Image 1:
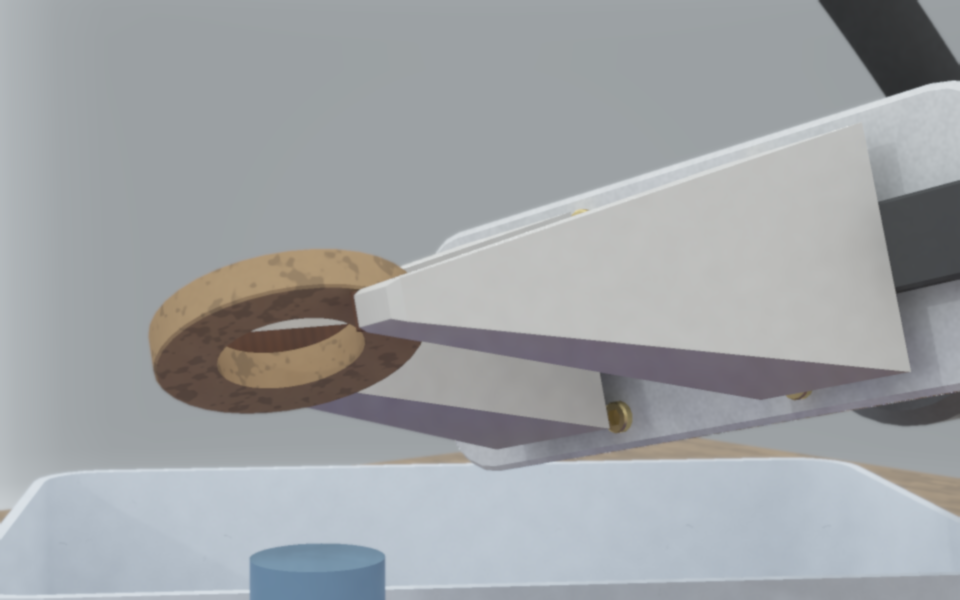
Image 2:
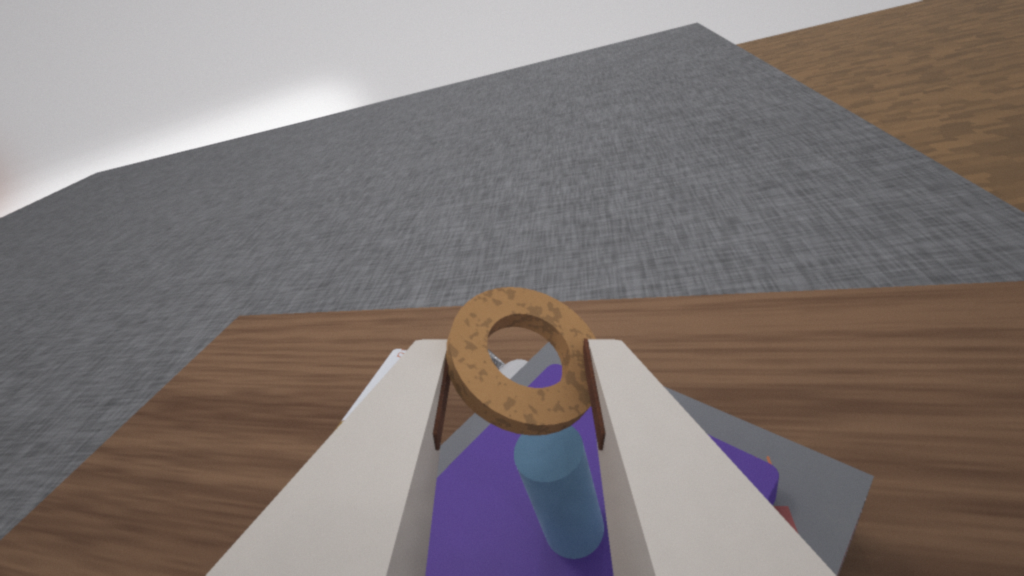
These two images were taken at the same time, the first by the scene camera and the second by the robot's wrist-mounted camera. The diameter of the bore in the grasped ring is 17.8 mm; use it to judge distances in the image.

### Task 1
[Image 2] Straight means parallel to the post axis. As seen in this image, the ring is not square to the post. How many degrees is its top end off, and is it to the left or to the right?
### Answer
27 degrees, to the right
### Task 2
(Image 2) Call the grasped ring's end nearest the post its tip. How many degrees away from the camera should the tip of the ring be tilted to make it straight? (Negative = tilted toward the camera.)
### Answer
-21°
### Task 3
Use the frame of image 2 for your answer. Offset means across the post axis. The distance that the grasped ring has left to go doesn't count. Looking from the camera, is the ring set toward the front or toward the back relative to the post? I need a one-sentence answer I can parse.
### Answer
It is set toward the back.
